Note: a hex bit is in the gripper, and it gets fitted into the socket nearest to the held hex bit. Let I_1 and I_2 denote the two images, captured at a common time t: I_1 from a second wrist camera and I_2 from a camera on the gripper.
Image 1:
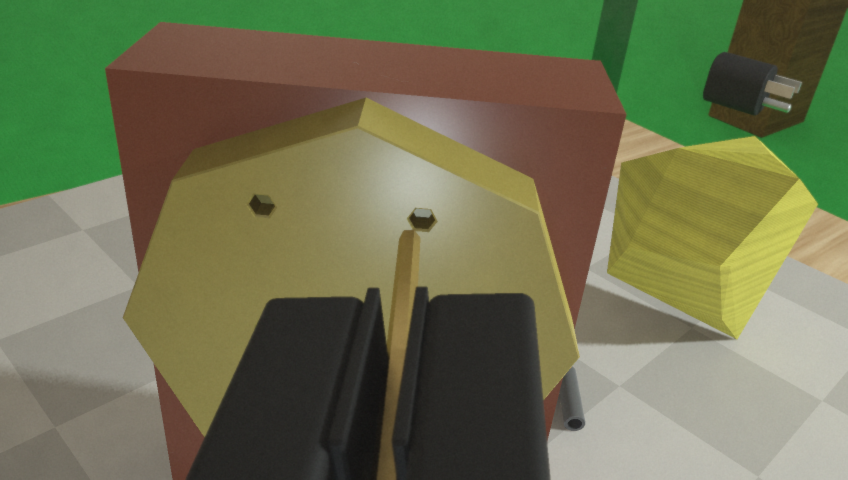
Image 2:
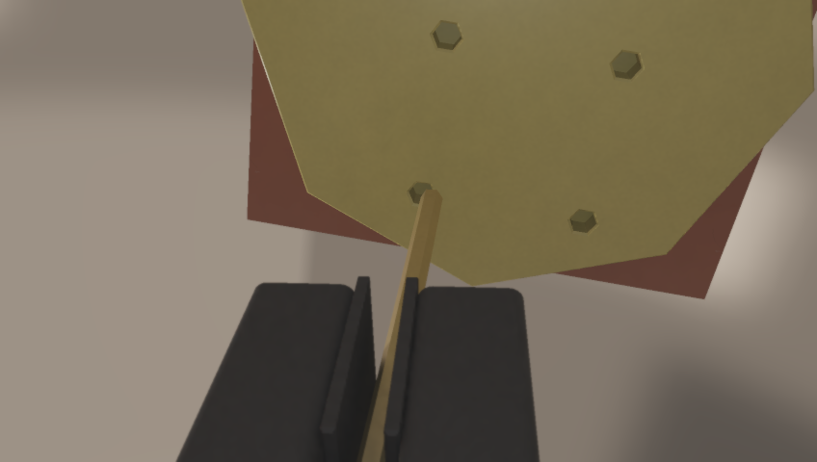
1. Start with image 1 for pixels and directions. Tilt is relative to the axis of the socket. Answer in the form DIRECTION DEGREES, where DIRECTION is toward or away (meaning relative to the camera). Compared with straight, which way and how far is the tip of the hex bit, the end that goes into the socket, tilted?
away 8
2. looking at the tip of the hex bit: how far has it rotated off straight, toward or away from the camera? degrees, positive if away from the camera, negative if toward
+8°
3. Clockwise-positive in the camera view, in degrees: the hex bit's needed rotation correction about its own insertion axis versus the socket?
9°
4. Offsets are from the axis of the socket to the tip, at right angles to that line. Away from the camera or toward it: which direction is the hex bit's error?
Away from the camera.
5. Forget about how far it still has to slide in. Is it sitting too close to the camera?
No
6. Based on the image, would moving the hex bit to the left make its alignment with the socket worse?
Yes
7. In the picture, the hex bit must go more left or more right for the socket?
More right
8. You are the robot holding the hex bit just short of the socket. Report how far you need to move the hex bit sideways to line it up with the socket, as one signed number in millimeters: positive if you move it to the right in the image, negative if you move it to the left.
+1.7 mm
